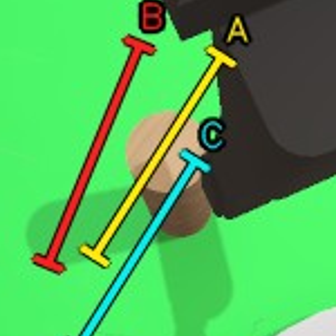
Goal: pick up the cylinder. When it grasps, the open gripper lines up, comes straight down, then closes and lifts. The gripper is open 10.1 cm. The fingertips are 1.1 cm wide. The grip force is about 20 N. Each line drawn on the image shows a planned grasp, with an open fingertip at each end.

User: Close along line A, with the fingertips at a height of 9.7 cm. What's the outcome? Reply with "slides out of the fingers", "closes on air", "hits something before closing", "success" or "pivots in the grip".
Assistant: success
